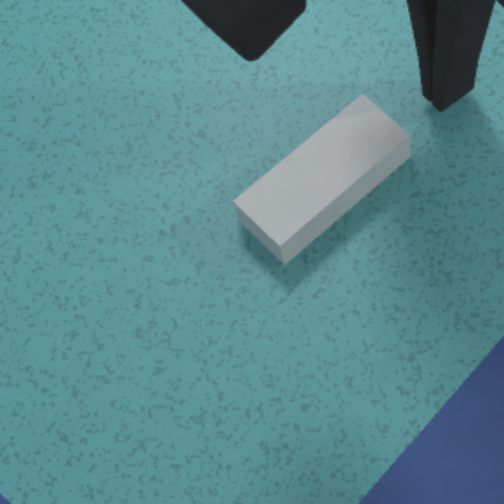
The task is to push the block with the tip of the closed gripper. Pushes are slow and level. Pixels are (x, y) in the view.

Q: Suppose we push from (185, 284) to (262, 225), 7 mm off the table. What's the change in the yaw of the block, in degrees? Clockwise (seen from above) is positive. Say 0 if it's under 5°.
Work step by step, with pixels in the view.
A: In the view, it goes mostly right.
The center of mass is at (324, 178).
The push's line passes through the center of mass.
Pushing right, through the center of mass, slides it with almost no turn.
Answer: 0
